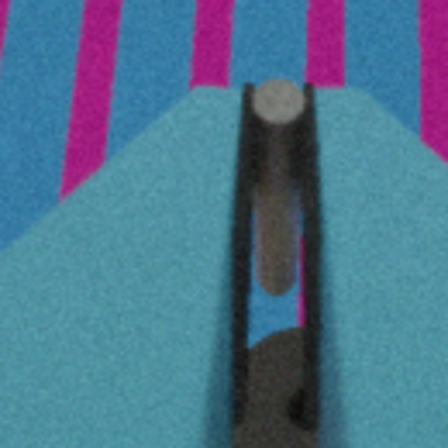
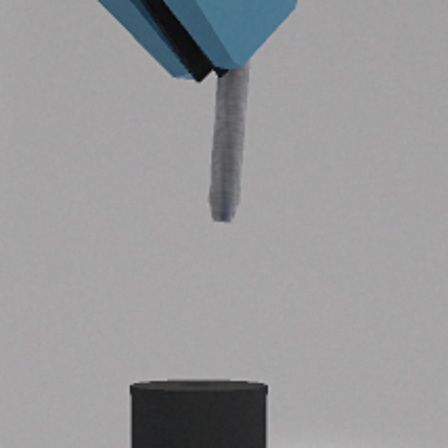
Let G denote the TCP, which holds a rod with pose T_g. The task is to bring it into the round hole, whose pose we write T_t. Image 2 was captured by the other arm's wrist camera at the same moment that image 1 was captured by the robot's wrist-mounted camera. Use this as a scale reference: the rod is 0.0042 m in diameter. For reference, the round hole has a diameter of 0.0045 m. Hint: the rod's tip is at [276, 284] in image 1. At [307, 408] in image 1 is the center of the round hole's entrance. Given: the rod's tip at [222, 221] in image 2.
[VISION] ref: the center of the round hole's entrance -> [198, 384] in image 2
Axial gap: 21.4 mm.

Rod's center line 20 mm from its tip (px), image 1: [277, 186]
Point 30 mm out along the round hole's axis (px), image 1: [305, 308]
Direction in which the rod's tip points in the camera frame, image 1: [0.01, 0.55, 0.84]
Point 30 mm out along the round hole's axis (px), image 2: [198, 148]
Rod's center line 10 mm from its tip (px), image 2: [228, 143]
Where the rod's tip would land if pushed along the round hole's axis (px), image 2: [221, 381]
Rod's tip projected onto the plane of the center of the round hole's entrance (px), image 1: [281, 356]

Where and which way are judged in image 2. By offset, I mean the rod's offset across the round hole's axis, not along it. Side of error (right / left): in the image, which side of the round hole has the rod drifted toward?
Right

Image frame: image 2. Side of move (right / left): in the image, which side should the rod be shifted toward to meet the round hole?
Left

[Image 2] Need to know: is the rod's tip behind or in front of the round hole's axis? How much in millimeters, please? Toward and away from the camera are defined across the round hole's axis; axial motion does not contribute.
Behind, 5.5 mm

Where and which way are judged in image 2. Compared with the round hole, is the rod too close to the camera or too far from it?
Too far

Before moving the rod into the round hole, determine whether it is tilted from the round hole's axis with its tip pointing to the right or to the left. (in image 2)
Left

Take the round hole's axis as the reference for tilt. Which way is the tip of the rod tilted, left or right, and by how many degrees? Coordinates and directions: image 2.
Left, 4.2 degrees

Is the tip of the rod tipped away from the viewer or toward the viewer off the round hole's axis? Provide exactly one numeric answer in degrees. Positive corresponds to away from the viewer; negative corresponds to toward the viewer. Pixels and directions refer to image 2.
-0.9

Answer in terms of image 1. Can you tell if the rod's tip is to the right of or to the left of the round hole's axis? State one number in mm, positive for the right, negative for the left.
-2.6
